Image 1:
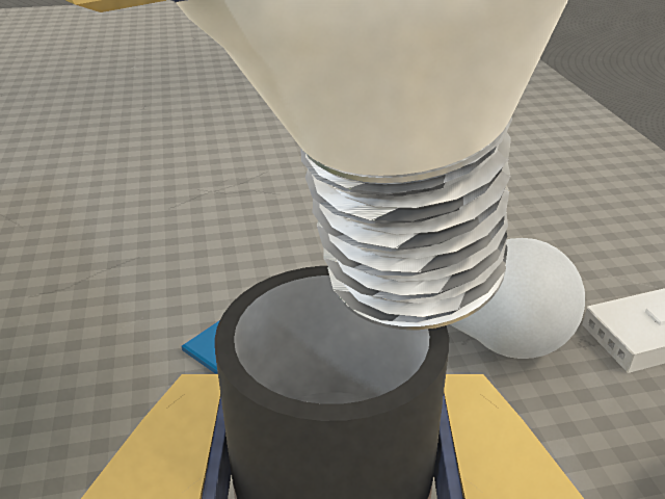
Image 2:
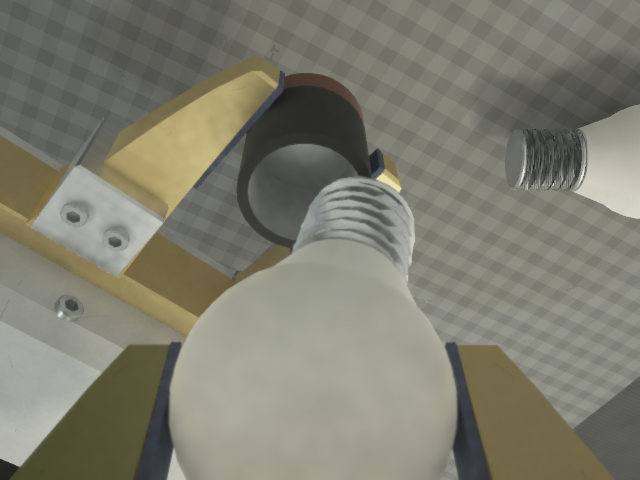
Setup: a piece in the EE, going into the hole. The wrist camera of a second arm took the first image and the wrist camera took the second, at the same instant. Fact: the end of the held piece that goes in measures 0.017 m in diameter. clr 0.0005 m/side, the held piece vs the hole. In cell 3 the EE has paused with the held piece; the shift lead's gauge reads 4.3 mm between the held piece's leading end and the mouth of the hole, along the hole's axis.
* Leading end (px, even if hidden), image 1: (417, 267)
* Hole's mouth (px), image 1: (331, 332)
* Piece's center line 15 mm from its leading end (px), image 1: (402, 132)
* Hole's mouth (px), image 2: (305, 194)
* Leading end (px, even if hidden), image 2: (362, 221)
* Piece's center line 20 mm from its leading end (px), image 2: (339, 305)
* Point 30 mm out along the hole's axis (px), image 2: (301, 325)
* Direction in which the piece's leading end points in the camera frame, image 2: [0.20, -0.57, 0.79]
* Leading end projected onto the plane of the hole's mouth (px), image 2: (360, 206)
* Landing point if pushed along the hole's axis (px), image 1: (414, 303)
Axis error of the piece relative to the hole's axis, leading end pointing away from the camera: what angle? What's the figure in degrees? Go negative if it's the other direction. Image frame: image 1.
9
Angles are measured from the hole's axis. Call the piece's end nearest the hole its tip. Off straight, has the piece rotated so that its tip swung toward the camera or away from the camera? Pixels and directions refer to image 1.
Away from the camera
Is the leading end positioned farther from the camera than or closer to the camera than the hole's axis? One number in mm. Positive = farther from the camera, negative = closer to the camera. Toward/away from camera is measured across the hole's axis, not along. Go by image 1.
5
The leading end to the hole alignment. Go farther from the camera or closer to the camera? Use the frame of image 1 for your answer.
Closer
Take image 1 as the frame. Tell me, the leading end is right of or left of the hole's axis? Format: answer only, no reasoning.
Right
